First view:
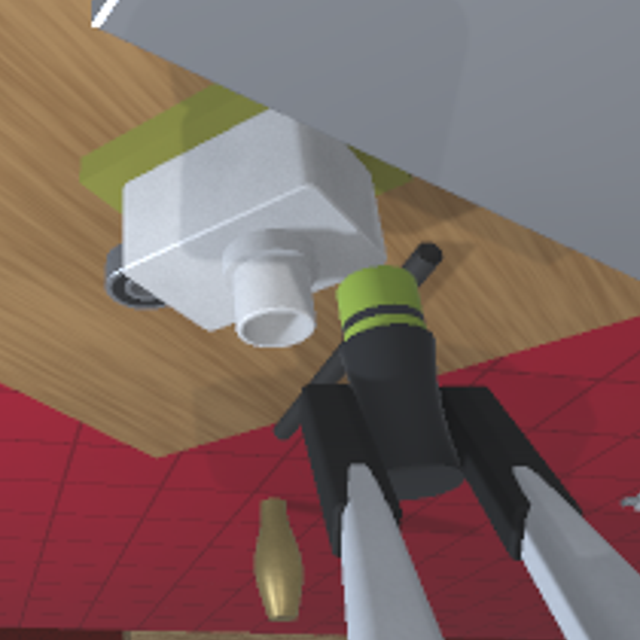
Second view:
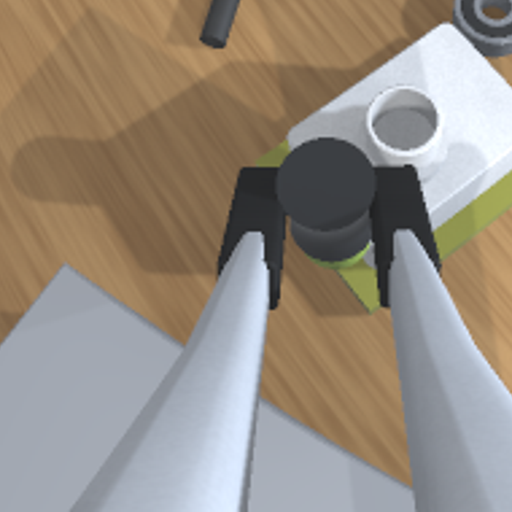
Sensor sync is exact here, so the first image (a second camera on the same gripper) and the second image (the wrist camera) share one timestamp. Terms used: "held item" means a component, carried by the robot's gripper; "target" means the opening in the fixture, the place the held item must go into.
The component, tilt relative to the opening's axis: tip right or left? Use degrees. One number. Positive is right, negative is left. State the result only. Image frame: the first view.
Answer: 0
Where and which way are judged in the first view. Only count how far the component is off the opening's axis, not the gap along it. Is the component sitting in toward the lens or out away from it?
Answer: in
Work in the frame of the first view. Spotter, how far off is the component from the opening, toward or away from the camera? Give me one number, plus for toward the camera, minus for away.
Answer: +24 mm
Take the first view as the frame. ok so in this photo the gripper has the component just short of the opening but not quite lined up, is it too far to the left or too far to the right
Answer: too far to the right
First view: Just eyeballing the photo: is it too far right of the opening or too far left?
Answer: It's too far right.
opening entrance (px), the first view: [276, 329]
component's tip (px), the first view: [375, 286]
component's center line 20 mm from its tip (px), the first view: [394, 389]
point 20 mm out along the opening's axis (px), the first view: [285, 418]
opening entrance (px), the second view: [404, 119]
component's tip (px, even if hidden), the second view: [335, 235]
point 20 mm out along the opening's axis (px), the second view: [407, 83]
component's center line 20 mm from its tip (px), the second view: [330, 209]
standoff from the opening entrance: 7 mm
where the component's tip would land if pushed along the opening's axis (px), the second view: [336, 243]
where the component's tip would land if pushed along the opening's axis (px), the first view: [369, 252]
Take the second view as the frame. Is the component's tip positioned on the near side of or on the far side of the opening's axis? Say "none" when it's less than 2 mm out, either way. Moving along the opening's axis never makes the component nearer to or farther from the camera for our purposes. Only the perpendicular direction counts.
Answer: near side
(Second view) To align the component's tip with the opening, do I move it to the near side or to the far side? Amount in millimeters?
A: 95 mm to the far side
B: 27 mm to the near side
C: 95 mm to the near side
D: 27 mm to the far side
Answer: D
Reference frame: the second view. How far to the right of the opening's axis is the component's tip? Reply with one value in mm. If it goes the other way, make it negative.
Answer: -14
